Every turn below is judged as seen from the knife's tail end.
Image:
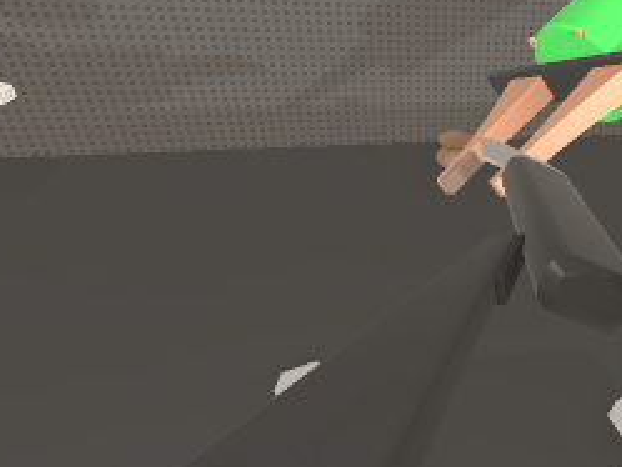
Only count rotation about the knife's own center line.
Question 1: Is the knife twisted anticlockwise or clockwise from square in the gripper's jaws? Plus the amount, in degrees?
Clockwise, 28°
